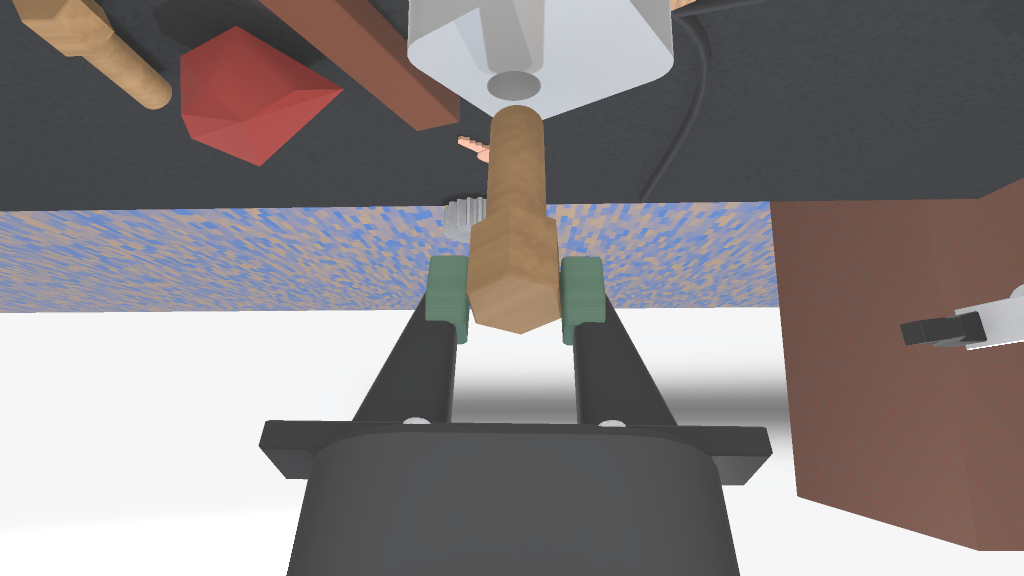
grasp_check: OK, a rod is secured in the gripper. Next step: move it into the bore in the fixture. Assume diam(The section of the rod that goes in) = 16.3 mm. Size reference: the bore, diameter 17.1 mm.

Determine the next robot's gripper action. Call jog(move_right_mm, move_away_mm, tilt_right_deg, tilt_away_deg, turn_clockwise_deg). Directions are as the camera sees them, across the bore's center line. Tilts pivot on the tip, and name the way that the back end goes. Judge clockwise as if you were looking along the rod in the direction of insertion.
jog(-0.9, 1.1, 1, 26, 0)
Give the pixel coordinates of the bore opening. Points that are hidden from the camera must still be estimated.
[513, 86]
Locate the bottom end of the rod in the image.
[517, 125]
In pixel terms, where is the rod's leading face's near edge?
[517, 106]
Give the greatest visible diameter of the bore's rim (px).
54
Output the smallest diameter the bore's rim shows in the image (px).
30
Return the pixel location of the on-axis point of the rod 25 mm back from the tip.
[516, 179]
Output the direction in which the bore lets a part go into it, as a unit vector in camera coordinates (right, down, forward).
[0.00, -0.98, 0.19]
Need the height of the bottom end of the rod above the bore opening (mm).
13.9
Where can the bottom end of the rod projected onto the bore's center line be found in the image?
[514, 127]
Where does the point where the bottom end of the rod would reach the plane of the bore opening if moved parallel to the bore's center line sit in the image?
[516, 84]
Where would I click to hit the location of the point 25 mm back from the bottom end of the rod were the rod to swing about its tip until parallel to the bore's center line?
[517, 202]
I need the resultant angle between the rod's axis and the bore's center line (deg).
26
